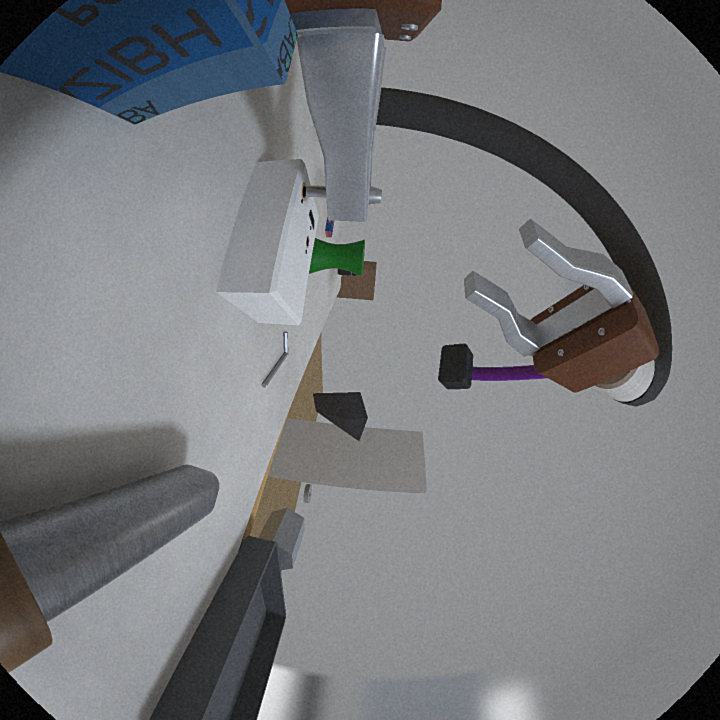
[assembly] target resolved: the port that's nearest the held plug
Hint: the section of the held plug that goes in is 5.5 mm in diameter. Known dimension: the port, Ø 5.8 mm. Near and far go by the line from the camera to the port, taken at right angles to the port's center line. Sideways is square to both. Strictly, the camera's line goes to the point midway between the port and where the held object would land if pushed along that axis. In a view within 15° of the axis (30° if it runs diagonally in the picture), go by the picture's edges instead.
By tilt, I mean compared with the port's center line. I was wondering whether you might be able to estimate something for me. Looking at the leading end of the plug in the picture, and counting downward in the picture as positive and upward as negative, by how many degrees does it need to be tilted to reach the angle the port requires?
+2°

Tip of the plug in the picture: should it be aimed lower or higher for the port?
lower
